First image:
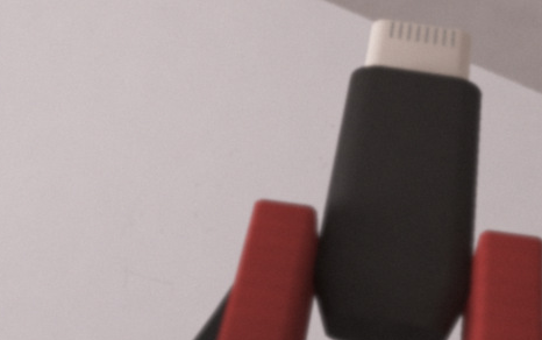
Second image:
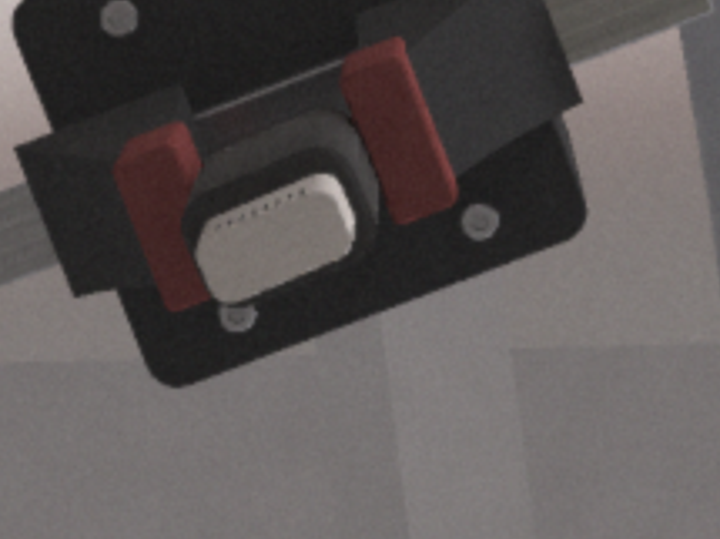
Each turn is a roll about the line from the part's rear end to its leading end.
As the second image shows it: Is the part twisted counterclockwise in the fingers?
Yes
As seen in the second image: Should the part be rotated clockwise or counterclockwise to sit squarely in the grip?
Clockwise
